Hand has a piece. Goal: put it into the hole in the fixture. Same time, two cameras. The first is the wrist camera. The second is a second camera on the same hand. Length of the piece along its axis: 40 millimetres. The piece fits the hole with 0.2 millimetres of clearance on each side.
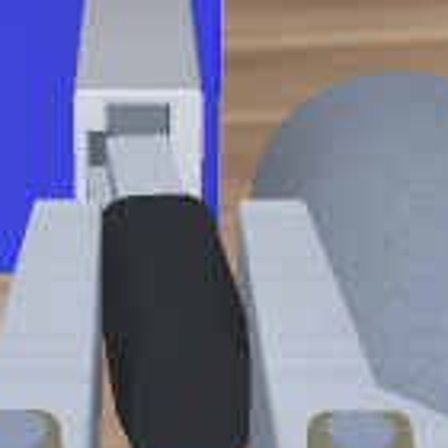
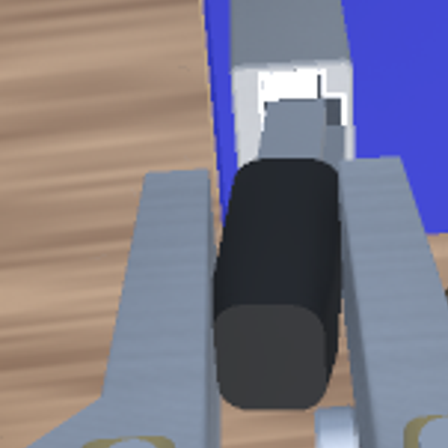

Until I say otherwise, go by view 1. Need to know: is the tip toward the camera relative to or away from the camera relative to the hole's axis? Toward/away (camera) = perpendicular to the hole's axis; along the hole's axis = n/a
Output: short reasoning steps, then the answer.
View 1: tip at (136, 183), hole at (138, 153)
View 2: tip at (298, 143), hole at (294, 118)
Let g be the gap along the axis, d the offset away from view 1's camera, and s the offset to the right in view 1
s ≈ -0.3 mm
In view 1 it looks 3.2 mm out along the axis: 0.39 g + 0.92 d = 3.2
In view 2 it looks 2.9 mm out along the axis: 0.52 g - 0.85 d - 0.02 s = 2.9
Solving: g = 6.6 mm, d = 0.7 mm
Answer: away
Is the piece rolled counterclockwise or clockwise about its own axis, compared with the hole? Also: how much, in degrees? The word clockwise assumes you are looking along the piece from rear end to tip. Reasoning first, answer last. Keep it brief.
Across its tip, its midline runs from (95, 185) to (176, 181)
Matched to the hole, that would run from (95, 185) to (176, 181)
So it's rolled about 0°
Answer: 0 deg
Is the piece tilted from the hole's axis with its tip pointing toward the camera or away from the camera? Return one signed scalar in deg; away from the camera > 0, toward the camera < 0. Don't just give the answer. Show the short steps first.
Tip at (136, 183)
30 mm back along its center line: (175, 341)
If it were straight, that would be at (137, 326)
The difference has a component of 17.2 px away from the camera
At about 10.22 px/mm, that's 17.2 / 10.22 = 1.7 mm
Its rear end leans asin(1.7 / 30) = 3° that way, so its tip points toward the camera
Answer: -3
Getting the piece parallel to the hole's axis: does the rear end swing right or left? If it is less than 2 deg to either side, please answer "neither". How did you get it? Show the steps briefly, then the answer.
Tip at (136, 183)
30 mm back along its center line: (175, 341)
If it were straight, that would be at (137, 326)
The difference has a component of 37.8 px right
At about 11.26 px/mm, that's 37.8 / 11.26 = 3.4 mm
Its rear end leans asin(3.4 / 30) = 7° that way, so its tip points left
Answer: left
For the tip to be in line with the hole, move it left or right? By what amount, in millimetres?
0.3 mm right
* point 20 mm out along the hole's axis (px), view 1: (139, 233)
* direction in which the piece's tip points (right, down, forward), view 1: [-0.10, -0.27, 0.96]
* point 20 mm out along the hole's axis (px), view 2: (302, 214)
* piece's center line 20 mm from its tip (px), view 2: (286, 238)
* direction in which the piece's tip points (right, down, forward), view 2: [0.05, -0.45, 0.89]
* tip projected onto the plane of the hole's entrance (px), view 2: (295, 113)
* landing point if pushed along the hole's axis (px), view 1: (136, 159)
